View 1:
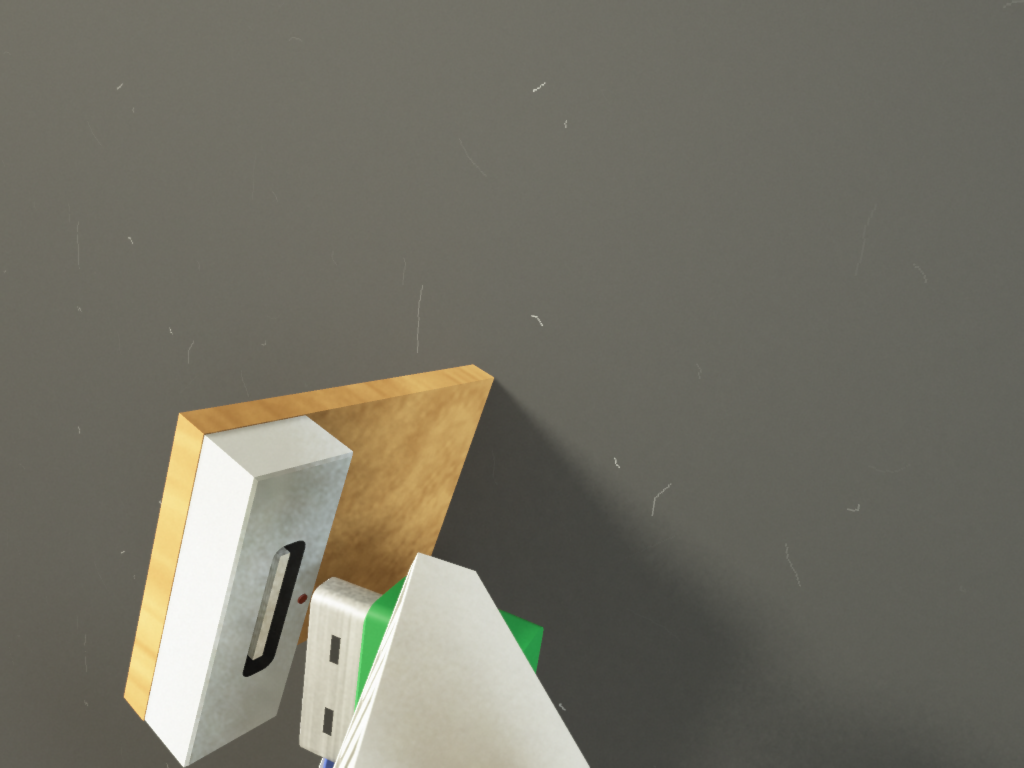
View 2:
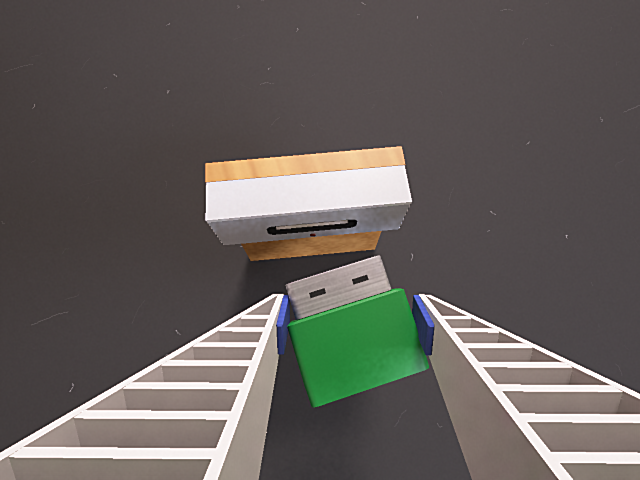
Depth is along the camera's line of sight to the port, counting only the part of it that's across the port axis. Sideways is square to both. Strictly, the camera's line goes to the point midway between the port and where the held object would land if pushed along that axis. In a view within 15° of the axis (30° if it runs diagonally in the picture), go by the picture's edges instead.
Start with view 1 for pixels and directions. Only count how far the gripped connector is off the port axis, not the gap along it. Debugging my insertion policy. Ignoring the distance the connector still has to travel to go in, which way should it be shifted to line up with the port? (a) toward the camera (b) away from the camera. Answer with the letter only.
b

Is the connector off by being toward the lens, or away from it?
Toward the lens, 7.3 mm.

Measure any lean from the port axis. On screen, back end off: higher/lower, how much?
Higher, 18°
